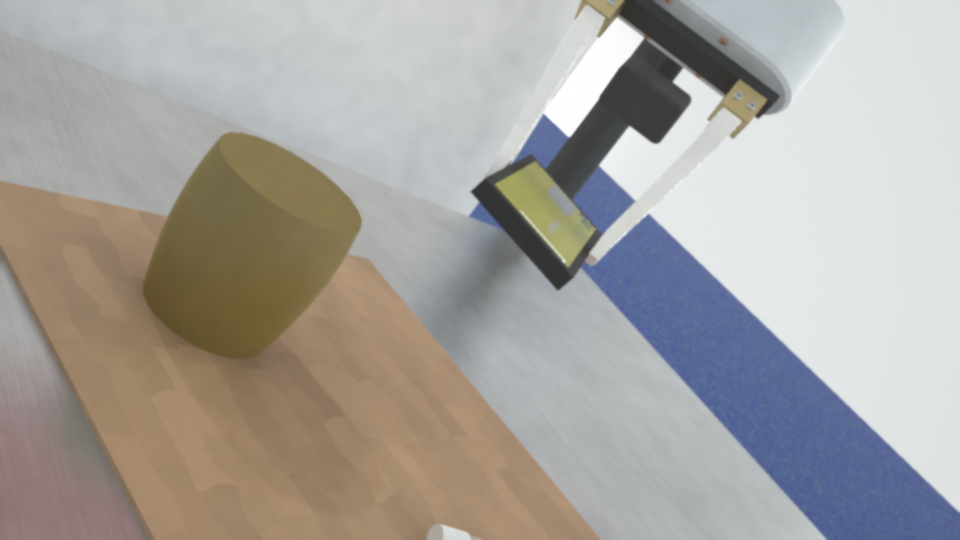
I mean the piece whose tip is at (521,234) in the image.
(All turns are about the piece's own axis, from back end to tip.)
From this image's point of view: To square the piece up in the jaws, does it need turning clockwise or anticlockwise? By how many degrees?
anticlockwise, 11°
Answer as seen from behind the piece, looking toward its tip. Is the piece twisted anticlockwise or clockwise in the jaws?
anticlockwise
